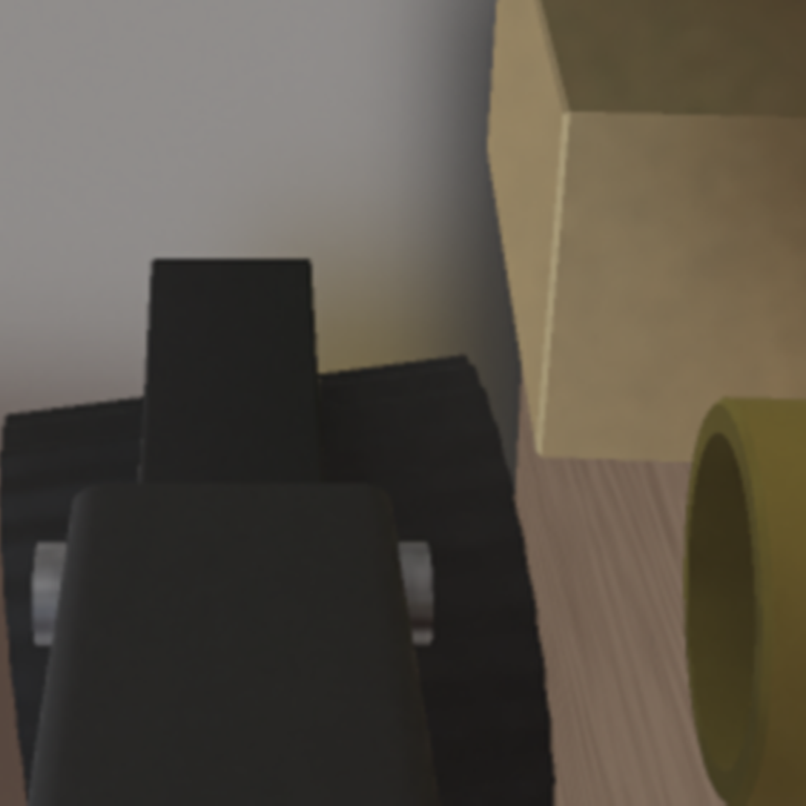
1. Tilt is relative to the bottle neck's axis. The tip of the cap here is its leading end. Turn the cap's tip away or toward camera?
toward
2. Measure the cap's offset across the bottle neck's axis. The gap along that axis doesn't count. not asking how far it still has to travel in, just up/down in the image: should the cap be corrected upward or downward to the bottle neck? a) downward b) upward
b
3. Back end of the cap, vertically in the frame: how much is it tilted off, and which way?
9.5°, down
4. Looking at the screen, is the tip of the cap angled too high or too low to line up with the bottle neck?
Too high
